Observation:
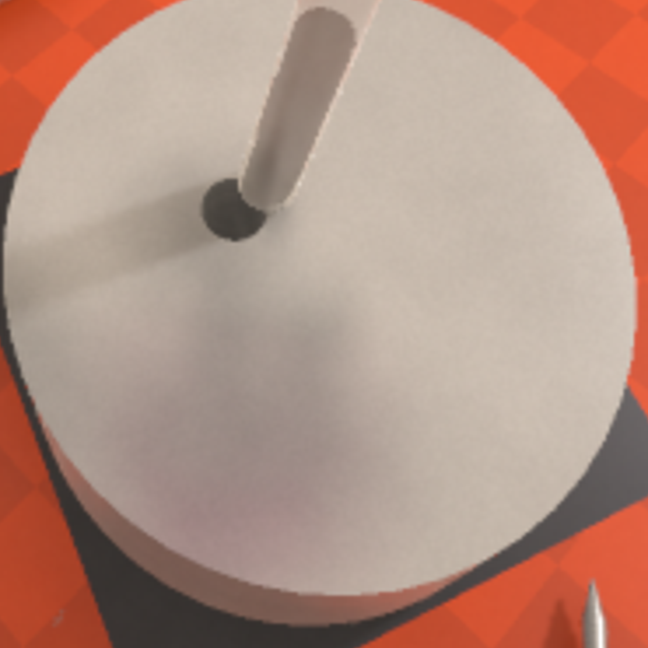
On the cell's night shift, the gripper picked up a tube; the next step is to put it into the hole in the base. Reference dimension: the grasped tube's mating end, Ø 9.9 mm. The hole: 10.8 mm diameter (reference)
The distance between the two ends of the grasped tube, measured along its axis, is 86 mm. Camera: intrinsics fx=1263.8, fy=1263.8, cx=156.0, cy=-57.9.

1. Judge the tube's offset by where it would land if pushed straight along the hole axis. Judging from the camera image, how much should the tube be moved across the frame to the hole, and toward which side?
4.6 mm toward the left
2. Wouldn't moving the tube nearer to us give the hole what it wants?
Yes
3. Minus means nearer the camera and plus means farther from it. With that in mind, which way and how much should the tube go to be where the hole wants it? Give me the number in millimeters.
-3.8 mm
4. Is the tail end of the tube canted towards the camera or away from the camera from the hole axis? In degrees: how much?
away, 4°
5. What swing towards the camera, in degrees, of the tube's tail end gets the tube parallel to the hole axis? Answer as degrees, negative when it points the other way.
4
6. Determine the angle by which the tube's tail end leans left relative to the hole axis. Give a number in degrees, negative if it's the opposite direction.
-5
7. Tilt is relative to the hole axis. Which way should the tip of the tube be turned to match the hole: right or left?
Right
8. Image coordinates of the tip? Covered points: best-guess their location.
(266, 186)
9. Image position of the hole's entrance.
(234, 209)
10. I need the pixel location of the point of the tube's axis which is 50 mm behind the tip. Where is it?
(328, 24)
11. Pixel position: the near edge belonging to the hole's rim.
(229, 240)
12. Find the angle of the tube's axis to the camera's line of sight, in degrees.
27°
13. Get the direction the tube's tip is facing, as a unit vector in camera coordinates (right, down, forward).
[-0.09, 0.58, 0.81]
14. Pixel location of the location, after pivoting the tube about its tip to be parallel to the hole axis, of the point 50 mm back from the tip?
(290, 38)
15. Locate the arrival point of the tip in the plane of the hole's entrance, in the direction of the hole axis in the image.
(265, 192)
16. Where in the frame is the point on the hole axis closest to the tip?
(235, 203)
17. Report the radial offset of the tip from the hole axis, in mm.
6.0 mm
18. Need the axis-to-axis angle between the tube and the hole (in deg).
6°
